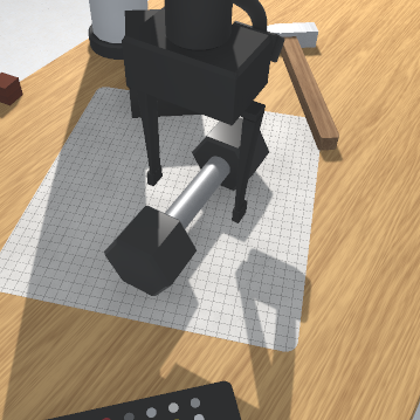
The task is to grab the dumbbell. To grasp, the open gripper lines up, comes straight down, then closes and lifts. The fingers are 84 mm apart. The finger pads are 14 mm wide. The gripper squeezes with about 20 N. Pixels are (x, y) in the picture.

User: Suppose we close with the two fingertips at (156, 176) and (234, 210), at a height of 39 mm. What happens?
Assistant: It slips out of the fingers as they lift.
